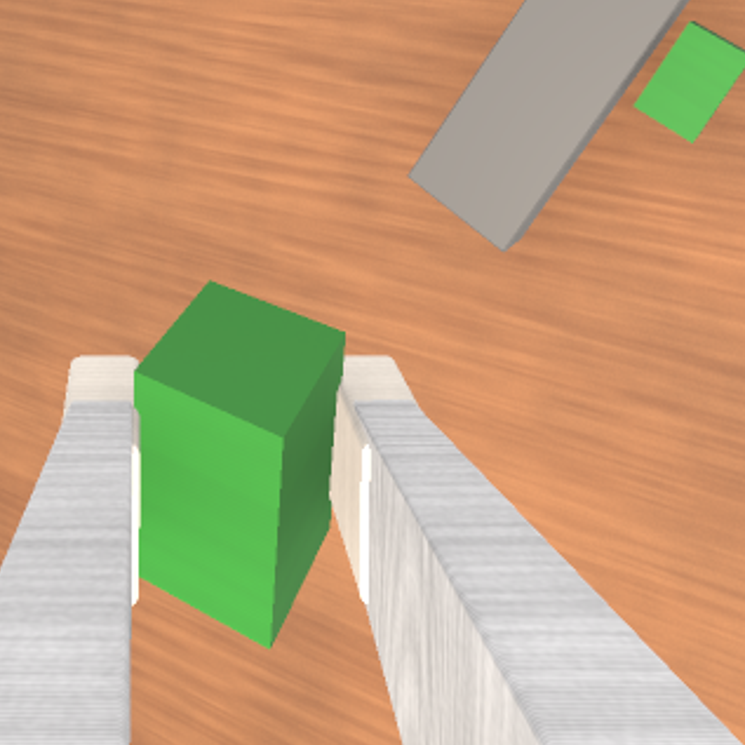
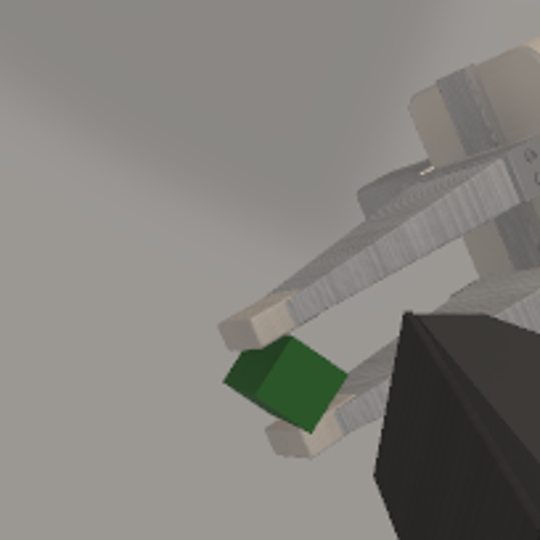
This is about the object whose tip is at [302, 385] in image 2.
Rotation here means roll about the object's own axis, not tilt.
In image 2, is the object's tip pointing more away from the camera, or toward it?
Toward
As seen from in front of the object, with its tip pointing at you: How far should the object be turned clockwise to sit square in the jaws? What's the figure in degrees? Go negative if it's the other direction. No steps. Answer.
31
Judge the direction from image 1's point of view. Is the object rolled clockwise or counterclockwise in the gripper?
Clockwise
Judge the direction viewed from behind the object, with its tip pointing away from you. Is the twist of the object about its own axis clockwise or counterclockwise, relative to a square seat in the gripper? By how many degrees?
Clockwise, 31 deg
